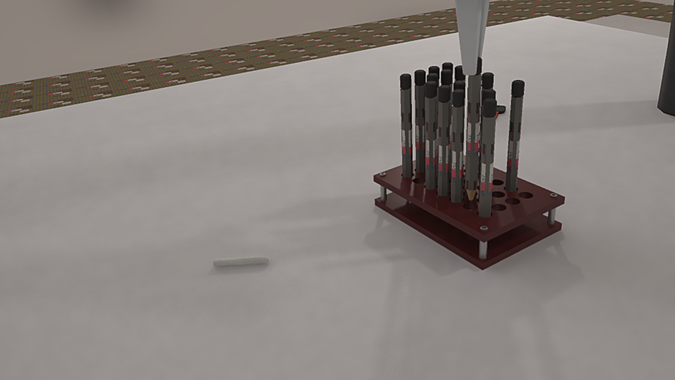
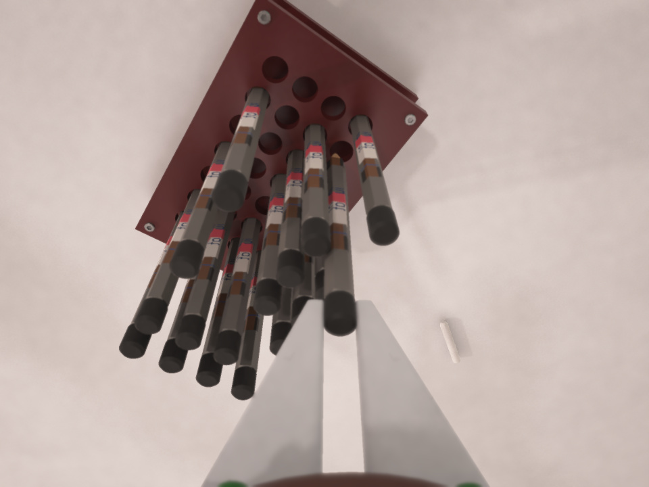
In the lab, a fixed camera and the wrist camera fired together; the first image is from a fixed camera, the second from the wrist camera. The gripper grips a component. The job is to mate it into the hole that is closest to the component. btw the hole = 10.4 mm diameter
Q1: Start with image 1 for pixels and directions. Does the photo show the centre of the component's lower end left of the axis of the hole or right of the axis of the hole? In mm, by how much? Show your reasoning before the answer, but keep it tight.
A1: Leading end at (470, 203), hole at (470, 206)
Gap along the axis ≈ 1.0 mm
Pushed straight in, it lands at (470, 204)
Its miss has a component of 0.4 px right
Scale that way ≈ 1.44 px/mm
Offset = 0.4 / 1.44 = 0.3 mm
So: Right, 0.3 mm

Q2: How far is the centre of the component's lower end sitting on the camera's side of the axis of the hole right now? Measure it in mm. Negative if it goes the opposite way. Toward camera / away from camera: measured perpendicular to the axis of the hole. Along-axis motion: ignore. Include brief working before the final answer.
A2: Image 1: leading end at (470, 203), hole at (470, 206)
Image 2: leading end at (335, 153), hole at (341, 151)
Let g be the gap along the axis, d the offset away from image 1's camera, and s the offset to the right in image 1
s ≈ 0.3 mm
In image 1 it looks 2.3 mm out along the axis: 0.88 g + 0.48 d = 2.3
In image 2 it looks -2.8 mm across the axis (right is positive): -1.0 d - 0.05 s = -2.8
Solving: g = 1.1 mm, d = 2.8 mm
So: -2.8

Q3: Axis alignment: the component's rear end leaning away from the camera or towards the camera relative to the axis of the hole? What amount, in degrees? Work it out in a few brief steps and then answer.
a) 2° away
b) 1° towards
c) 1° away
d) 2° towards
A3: If it were straight, the component would be seen about 61° from end-on
It's seen about 63° from end-on
Its rear end leans 63 - 61 = 2° away from the camera, so its leading end points towards the camera
So: a
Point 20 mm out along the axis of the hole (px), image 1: (471, 181)
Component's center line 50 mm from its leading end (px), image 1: (472, 137)
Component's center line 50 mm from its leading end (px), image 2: (337, 214)
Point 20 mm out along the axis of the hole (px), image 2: (343, 172)
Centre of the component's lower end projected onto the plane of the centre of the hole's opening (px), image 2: (335, 152)

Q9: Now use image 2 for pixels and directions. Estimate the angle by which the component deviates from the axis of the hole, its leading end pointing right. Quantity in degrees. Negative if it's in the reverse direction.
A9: 1

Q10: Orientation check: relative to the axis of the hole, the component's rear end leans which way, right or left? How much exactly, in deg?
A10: Left, 1°

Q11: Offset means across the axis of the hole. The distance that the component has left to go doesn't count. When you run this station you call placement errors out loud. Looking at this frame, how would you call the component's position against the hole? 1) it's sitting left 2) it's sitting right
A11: 1

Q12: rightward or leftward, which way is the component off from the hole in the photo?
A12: leftward
